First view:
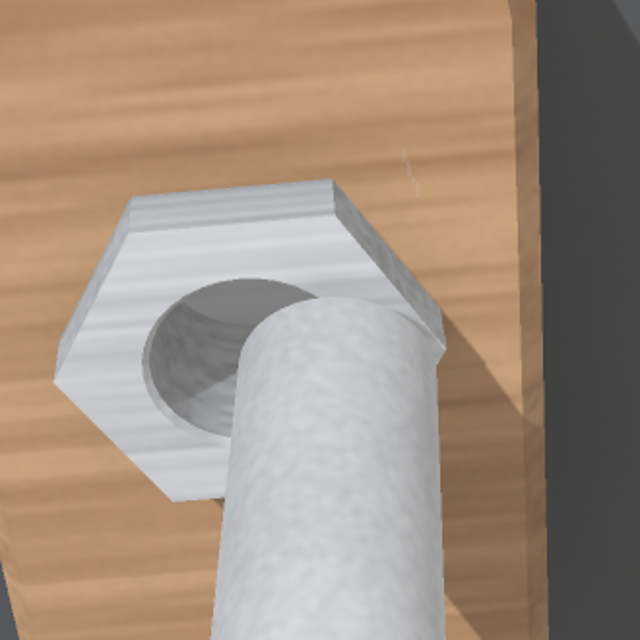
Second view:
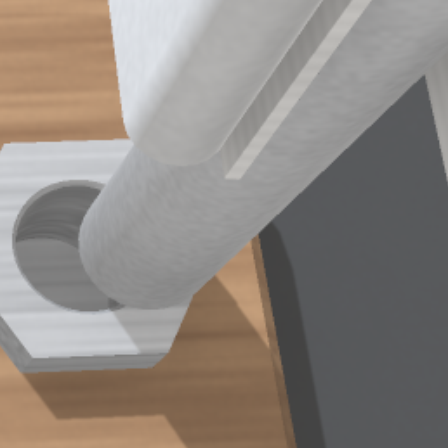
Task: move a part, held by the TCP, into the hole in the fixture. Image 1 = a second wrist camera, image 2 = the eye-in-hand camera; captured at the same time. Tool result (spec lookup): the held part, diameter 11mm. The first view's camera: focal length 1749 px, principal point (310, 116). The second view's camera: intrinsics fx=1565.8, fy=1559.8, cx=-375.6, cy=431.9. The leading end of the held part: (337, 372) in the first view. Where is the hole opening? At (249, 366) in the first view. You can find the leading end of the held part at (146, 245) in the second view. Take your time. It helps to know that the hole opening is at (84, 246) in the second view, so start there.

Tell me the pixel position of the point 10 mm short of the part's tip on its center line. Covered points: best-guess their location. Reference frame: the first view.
(332, 508)
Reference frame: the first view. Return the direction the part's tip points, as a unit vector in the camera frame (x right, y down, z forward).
[0.04, -0.57, 0.82]
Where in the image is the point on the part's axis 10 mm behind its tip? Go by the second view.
(184, 201)
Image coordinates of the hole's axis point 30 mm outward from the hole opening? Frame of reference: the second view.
(230, 58)
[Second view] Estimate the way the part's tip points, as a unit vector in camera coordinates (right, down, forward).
[0.04, 0.21, 0.98]
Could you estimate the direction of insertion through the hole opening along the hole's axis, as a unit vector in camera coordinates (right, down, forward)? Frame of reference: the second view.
[-0.03, 0.28, 0.96]
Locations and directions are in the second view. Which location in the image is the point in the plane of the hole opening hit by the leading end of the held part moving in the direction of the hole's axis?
(143, 248)
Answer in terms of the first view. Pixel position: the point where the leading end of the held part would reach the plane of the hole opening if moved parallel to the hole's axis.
(336, 364)
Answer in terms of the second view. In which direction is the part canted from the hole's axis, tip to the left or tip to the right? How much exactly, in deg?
4.0 degrees right
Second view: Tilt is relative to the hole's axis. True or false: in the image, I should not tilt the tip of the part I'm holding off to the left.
False
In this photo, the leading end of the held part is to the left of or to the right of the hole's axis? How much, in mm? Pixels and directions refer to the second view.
4.8 mm right
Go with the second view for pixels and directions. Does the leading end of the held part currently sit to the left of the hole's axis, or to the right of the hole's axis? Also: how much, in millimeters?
4.8 mm right
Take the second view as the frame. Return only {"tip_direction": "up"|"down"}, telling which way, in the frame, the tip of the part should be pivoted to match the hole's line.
{"tip_direction": "down"}
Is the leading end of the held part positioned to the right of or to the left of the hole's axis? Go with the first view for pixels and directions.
Right
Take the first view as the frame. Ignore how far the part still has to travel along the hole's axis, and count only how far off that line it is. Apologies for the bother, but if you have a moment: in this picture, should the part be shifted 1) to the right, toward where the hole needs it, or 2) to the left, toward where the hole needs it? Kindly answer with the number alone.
2
